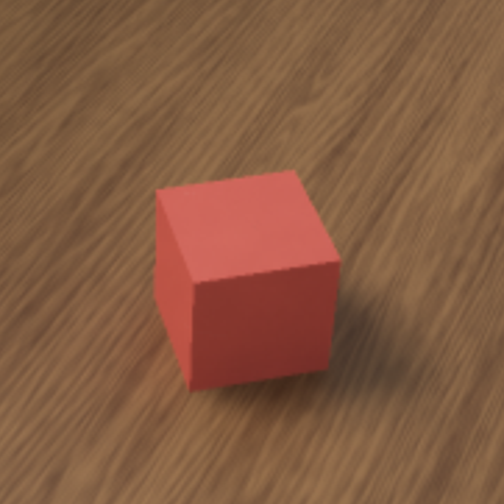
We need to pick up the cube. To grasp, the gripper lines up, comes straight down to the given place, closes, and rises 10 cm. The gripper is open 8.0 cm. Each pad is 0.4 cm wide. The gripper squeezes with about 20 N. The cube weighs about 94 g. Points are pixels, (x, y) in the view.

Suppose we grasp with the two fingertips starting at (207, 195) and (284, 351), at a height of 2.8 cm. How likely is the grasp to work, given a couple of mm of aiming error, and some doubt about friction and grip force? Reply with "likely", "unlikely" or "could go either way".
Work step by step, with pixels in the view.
Way in: clear.
The fingers overlap it by 1.9 cm from their tips.
Width at the pads: 4.6 cm
Once gripped, the pads press on it head-on.
Weight: about 94 g
Center of mass: (242, 279), 0.2 cm horizontally from the middle of where it's gripped
The pads can hold that.
Answer: likely
